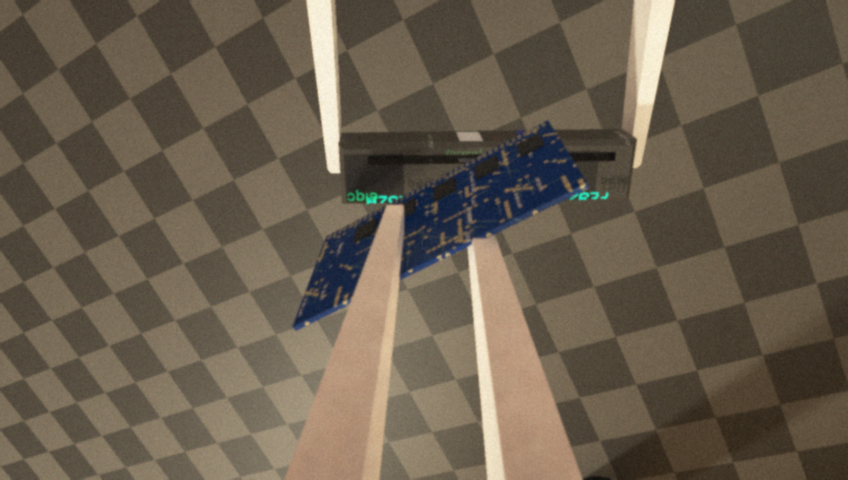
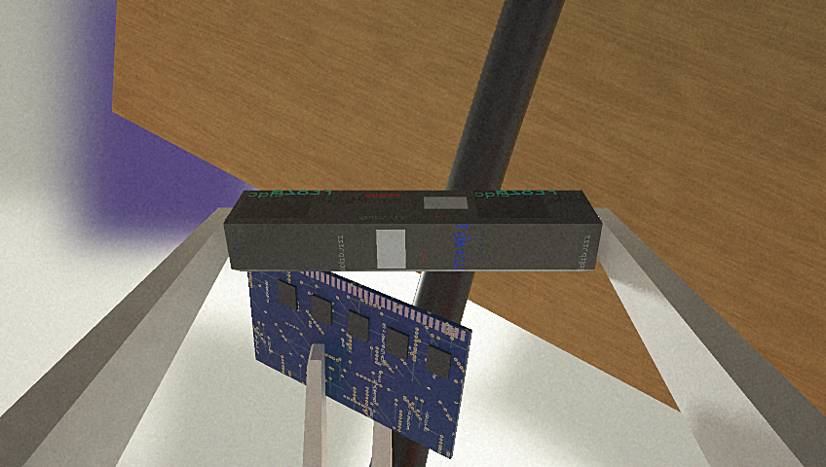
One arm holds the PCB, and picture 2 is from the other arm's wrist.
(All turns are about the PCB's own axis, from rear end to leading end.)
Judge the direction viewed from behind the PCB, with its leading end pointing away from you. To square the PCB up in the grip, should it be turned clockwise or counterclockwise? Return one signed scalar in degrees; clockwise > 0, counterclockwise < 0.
29.5
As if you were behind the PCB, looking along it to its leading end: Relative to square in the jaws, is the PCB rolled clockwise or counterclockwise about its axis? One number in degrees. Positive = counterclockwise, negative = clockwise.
29.5
